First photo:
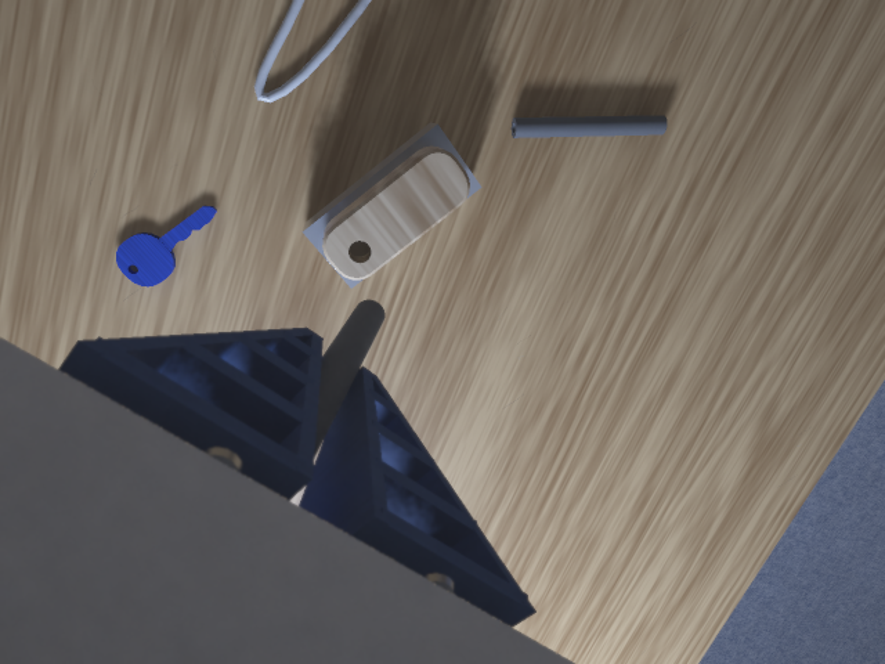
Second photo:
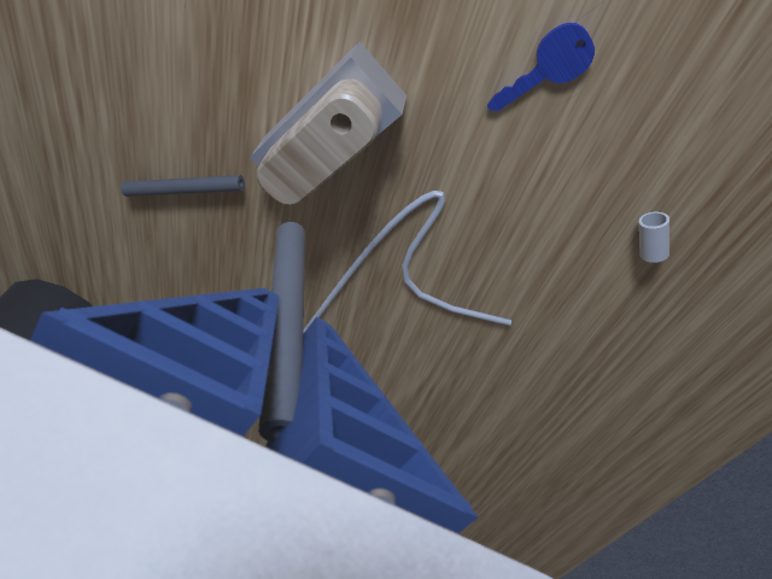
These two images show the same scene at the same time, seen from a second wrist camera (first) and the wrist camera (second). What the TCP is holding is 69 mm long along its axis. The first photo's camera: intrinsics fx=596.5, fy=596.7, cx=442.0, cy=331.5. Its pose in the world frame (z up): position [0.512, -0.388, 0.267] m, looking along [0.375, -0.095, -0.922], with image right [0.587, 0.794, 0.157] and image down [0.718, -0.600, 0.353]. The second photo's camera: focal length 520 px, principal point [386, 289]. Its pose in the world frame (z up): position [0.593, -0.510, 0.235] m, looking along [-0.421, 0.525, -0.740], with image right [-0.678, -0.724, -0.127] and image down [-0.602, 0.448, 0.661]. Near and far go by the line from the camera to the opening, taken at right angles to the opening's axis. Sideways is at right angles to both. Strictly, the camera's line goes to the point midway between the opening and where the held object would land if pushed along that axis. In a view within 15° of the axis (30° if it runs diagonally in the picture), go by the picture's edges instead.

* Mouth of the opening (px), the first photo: [359, 252]
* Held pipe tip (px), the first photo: [369, 314]
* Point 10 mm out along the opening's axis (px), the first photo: [360, 258]
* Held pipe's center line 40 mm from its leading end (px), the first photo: [333, 376]
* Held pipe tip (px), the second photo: [291, 233]
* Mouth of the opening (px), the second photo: [341, 124]
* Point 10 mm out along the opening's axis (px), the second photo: [336, 135]
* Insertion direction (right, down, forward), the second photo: [0.13, -0.66, 0.74]
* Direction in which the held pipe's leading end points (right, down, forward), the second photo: [-0.11, -0.65, 0.75]
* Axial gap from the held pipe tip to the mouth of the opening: 75 mm
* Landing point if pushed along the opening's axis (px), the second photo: [340, 125]
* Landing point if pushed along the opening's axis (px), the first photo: [361, 250]
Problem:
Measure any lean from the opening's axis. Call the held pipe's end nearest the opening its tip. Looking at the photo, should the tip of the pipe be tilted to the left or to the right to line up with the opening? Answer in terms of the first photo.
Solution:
To the left.
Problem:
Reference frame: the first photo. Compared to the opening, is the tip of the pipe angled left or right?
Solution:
Right.
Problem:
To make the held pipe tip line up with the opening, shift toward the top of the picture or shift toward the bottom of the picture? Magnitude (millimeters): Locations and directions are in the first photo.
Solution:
0 mm
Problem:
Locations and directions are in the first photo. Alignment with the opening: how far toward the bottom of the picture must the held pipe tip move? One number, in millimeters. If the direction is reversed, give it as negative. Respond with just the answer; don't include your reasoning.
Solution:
0
